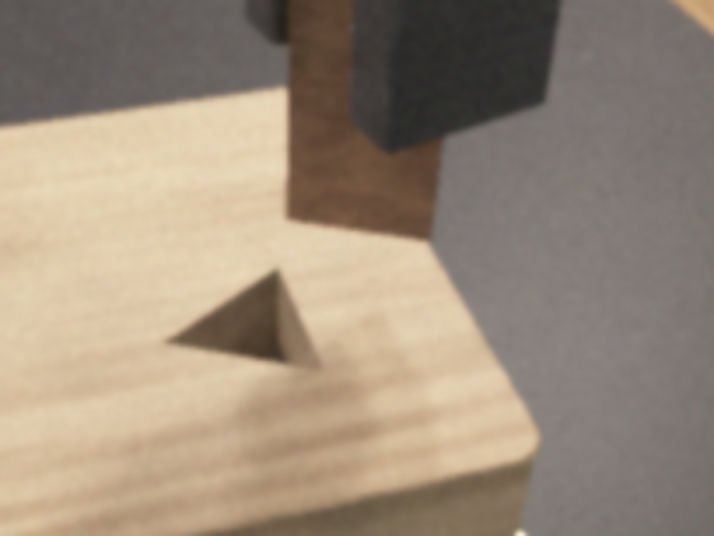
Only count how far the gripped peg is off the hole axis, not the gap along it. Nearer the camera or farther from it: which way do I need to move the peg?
Nearer the camera.
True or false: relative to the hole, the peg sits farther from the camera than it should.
True
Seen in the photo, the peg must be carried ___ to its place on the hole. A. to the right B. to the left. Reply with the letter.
B
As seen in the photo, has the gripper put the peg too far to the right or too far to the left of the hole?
It has put it too far to the right.
